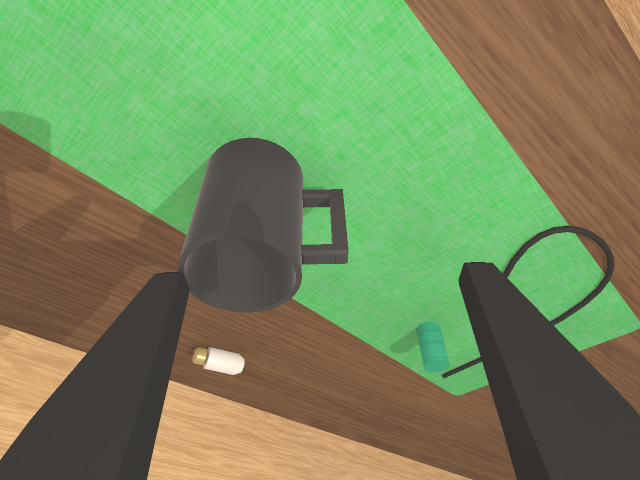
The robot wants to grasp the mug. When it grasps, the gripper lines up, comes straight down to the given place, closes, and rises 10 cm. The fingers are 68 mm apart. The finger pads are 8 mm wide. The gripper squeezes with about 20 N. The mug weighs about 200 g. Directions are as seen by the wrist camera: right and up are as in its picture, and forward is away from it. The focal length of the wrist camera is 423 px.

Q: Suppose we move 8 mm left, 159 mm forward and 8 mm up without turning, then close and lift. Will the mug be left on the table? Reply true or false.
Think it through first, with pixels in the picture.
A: Open fingertips: [253, 242] and [362, 239]
Their height above the table: 64 mm
Way in: clear.
The fingers overlap it by 28 mm from their tips.
Width at the pads: 31 mm
Once gripped, the pads press on it about 5° from head-on.
Weight: about 200 g
Center of mass: [259, 216], 38 mm horizontally from the middle of where it's gripped
The pads can hold that.
Answer: false
